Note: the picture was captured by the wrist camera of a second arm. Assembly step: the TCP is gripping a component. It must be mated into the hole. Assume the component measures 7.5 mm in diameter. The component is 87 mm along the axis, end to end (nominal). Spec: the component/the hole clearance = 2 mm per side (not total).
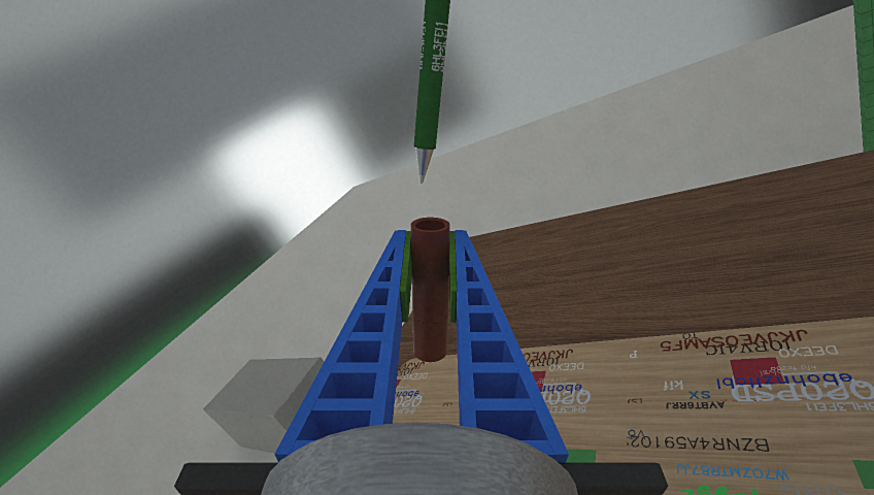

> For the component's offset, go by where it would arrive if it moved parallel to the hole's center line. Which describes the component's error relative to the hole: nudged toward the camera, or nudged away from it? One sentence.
It's nudged toward the camera.
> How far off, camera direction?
6 mm too close to the camera.
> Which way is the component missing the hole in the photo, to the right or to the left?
It's missing it to the left.
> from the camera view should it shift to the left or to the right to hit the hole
to the right
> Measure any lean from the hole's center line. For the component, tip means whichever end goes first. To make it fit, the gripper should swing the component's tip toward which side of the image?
Right
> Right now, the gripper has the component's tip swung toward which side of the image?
Left
